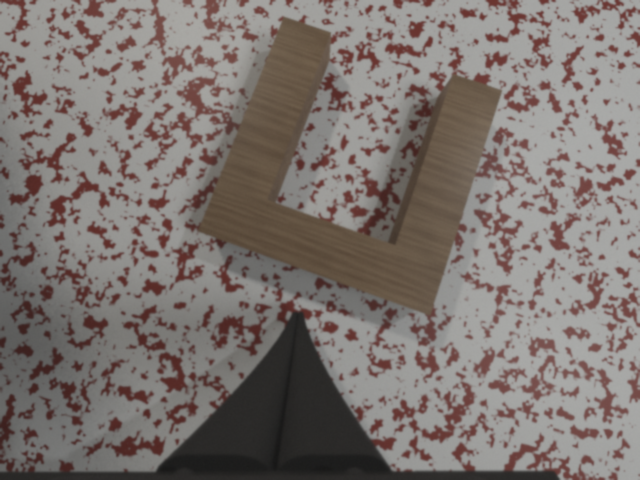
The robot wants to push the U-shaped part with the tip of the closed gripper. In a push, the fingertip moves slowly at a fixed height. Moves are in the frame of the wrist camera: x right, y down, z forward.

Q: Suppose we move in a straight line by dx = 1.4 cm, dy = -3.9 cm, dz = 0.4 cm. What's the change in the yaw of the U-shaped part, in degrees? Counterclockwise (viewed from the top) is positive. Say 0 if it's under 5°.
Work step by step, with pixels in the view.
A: The push goes from (298, 319) to (326, 237).
In the view, it goes mostly up.
The center of mass is at (345, 183).
The push's line passes through the center of mass.
Pushing up, through the center of mass, slides it with almost no turn.
Answer: 0
